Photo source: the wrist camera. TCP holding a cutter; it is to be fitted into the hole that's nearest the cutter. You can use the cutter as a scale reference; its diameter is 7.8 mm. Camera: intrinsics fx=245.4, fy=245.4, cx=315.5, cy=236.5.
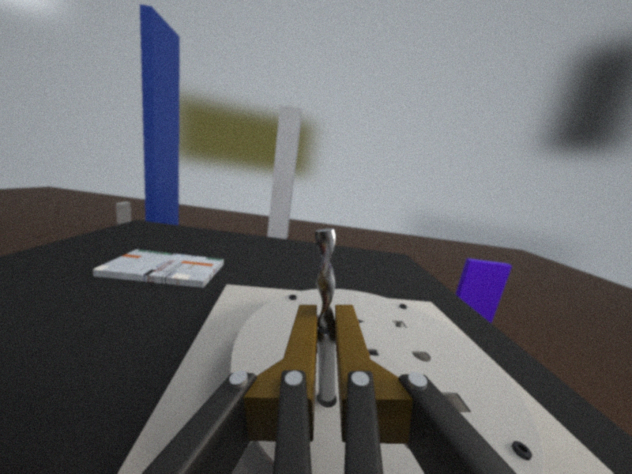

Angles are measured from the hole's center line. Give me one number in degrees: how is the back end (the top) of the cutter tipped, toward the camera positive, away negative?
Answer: +4°
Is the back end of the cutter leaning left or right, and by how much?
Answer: Left, 9°
